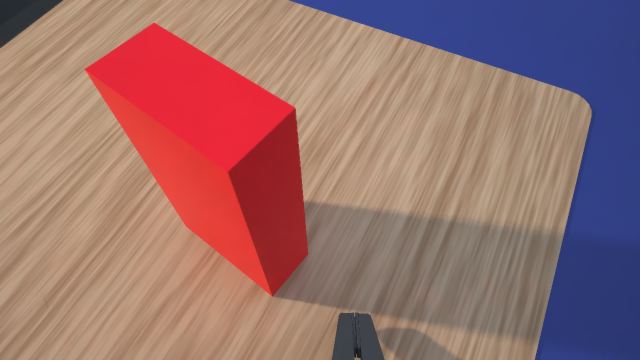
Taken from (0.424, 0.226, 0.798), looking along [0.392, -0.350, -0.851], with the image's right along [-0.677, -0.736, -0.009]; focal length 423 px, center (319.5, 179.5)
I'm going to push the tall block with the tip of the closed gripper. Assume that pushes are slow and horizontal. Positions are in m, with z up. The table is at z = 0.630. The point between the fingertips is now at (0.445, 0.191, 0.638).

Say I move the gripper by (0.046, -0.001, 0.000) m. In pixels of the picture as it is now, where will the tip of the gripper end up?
(277, 232)

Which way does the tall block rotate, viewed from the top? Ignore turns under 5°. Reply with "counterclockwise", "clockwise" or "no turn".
counterclockwise
